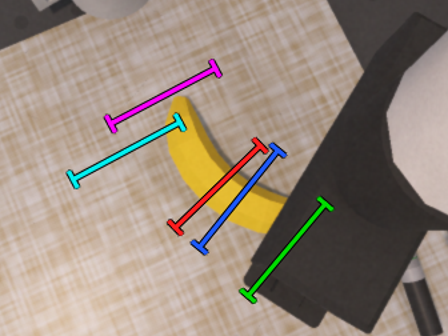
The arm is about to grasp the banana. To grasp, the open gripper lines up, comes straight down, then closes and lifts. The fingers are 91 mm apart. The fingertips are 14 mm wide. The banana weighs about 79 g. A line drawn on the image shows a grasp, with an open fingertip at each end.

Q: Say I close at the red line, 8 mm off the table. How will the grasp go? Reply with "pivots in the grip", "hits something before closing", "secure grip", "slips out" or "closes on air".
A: secure grip
